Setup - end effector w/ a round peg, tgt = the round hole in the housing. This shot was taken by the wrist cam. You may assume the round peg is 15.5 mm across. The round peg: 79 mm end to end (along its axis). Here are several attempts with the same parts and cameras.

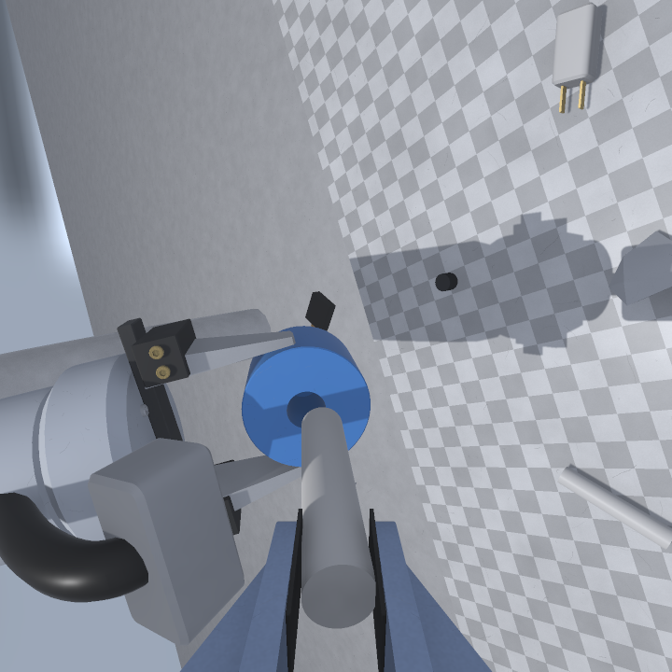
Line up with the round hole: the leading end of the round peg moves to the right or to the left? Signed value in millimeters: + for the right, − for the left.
-5
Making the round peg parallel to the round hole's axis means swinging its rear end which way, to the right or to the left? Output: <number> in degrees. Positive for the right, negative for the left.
3
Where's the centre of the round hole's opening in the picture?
(306, 410)
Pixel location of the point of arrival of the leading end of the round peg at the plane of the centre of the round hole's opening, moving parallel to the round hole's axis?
(317, 405)
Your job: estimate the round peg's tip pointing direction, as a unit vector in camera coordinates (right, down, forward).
[-0.08, -0.23, 0.97]

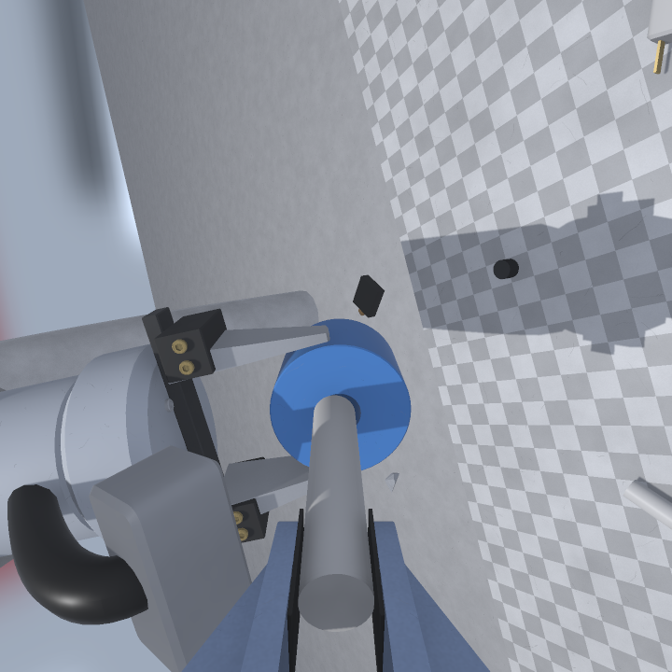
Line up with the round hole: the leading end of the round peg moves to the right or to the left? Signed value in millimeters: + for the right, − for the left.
2
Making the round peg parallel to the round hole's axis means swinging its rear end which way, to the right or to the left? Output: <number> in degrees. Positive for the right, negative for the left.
0
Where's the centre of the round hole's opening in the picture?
(339, 413)
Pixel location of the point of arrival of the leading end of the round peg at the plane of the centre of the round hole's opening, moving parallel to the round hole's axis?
(334, 409)
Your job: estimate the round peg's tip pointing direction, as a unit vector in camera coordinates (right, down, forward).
[-0.01, -0.32, 0.95]

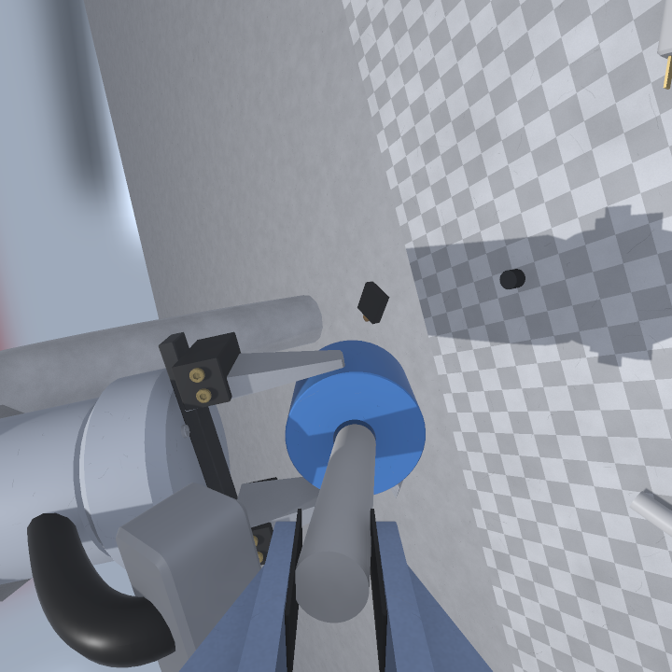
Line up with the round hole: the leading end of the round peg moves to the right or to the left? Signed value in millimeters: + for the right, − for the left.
0
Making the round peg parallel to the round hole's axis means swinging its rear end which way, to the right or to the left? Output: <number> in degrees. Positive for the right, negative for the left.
5
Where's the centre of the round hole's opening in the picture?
(354, 438)
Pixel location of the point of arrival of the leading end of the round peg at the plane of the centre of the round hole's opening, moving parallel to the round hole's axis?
(355, 439)
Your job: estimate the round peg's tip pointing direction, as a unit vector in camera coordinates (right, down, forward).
[0.11, -0.12, 0.99]

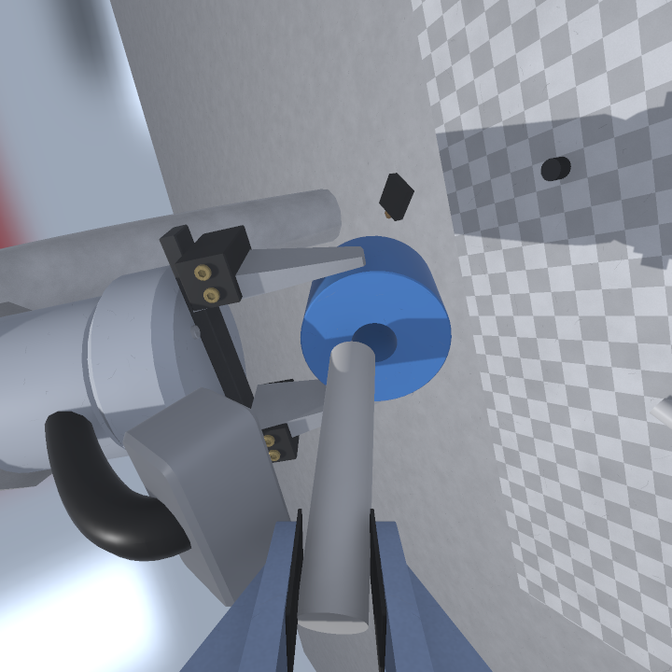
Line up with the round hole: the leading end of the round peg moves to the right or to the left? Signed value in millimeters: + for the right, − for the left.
8
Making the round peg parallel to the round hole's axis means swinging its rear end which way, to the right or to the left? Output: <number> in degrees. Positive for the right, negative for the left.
3
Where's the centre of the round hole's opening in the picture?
(374, 343)
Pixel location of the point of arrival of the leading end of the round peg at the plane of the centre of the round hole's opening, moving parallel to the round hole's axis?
(353, 343)
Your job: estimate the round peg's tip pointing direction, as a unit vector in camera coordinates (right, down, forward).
[0.08, -0.68, 0.73]

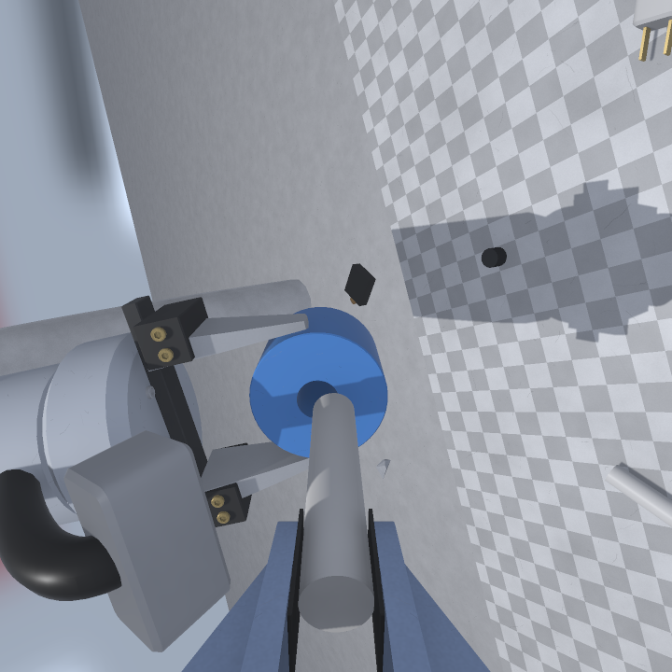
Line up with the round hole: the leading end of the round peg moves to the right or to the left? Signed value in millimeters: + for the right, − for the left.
-6
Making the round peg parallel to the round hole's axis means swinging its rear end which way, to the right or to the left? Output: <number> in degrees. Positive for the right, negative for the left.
0
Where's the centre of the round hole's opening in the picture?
(317, 399)
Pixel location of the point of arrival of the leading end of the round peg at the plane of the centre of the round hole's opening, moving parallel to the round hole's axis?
(333, 401)
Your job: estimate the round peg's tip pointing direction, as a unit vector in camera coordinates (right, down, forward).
[-0.01, -0.33, 0.94]
